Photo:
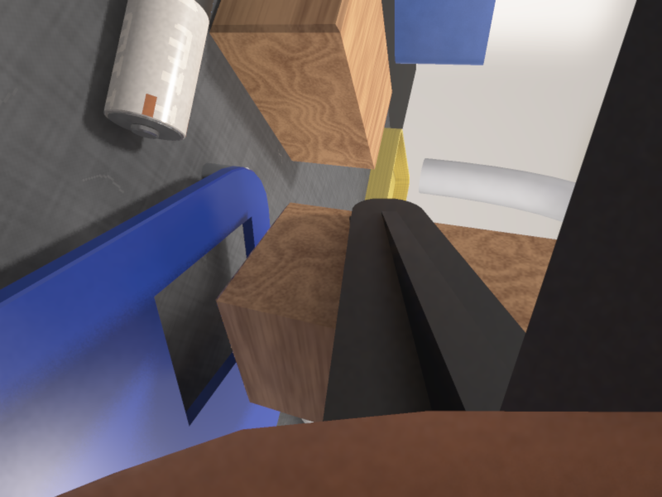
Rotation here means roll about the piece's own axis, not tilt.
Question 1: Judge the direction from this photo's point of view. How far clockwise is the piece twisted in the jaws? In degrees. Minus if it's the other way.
-10
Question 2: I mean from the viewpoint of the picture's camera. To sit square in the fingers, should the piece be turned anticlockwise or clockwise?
clockwise
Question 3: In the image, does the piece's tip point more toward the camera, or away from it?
away
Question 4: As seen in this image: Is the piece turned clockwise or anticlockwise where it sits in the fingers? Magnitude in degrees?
10° anticlockwise
